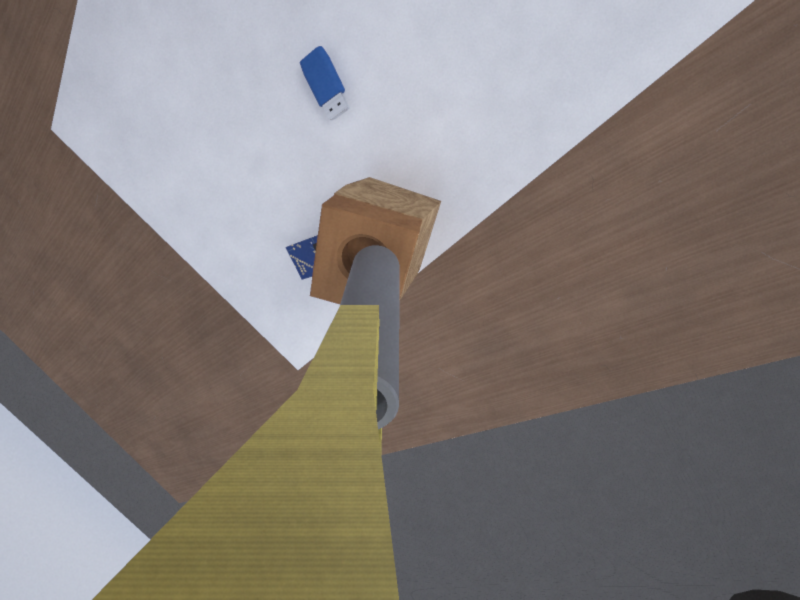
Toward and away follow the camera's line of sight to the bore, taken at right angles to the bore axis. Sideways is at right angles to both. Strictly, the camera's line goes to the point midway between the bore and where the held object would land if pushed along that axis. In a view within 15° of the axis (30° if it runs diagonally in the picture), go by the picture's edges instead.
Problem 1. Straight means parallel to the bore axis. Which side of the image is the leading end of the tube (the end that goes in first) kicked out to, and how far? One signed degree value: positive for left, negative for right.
6.3°

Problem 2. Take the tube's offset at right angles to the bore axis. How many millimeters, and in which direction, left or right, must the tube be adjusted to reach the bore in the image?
6.5 mm, left

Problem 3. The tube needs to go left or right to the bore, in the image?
Left
